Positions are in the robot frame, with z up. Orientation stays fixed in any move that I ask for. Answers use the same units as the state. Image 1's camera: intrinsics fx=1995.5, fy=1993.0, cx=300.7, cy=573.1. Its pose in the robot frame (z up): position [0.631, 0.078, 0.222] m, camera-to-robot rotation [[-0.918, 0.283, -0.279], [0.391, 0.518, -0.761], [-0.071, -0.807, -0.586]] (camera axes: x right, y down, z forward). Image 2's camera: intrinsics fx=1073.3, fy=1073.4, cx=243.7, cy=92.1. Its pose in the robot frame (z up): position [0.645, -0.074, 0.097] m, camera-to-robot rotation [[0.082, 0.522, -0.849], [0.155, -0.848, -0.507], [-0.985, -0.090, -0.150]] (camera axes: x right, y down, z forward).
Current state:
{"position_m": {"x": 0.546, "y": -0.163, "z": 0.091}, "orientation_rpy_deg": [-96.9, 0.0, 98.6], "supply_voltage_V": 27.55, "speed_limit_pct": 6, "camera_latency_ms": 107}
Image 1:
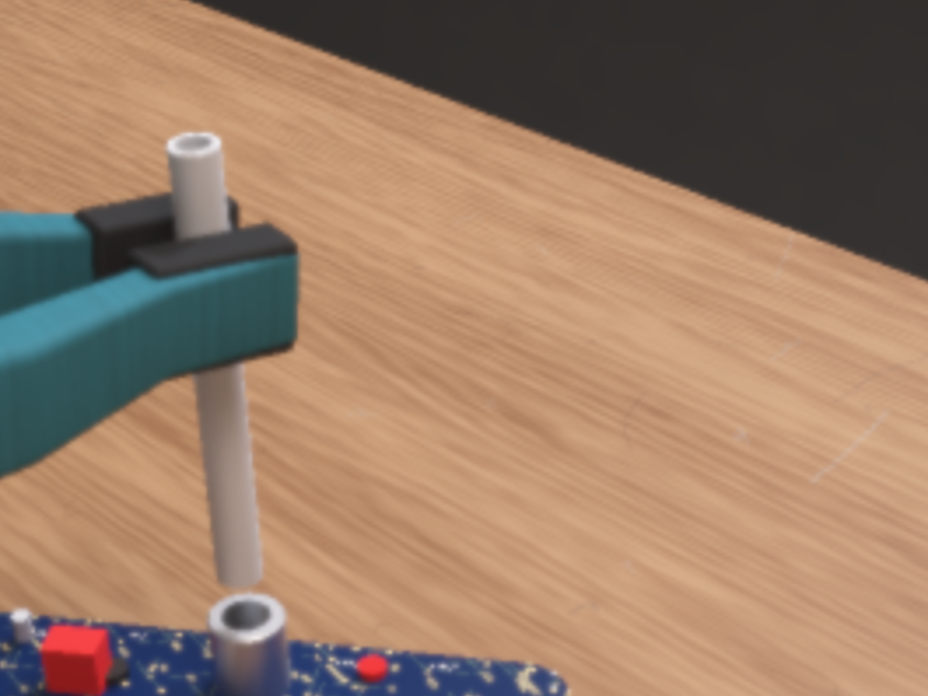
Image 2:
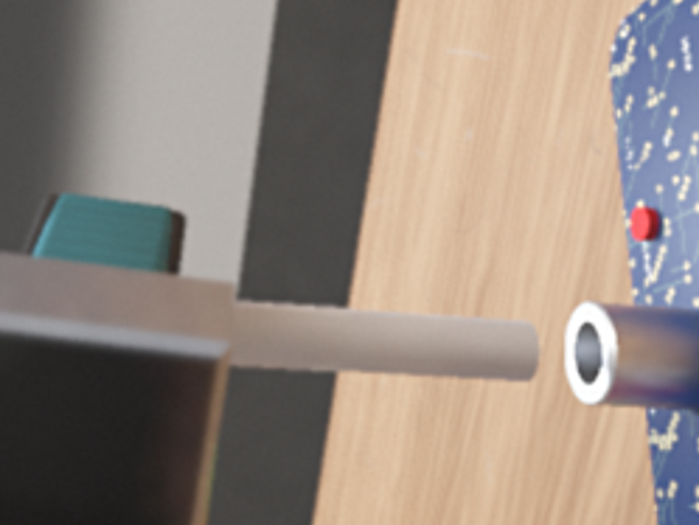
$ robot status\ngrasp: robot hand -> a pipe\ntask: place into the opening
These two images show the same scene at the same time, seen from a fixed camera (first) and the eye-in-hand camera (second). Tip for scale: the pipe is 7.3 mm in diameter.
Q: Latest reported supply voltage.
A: 27.55 V

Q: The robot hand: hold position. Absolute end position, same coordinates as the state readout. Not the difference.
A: {"x": 0.546, "y": -0.163, "z": 0.091}

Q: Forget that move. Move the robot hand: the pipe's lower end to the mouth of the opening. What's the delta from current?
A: {"x": 0.000, "y": 0.000, "z": -0.008}
